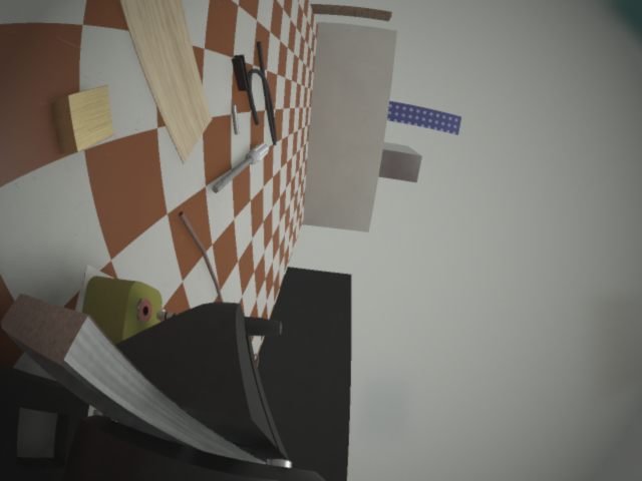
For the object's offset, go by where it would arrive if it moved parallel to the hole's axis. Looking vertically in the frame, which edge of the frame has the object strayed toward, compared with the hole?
The bottom edge

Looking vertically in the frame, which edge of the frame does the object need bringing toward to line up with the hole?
The top edge

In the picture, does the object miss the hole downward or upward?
It misses downward in the picture.
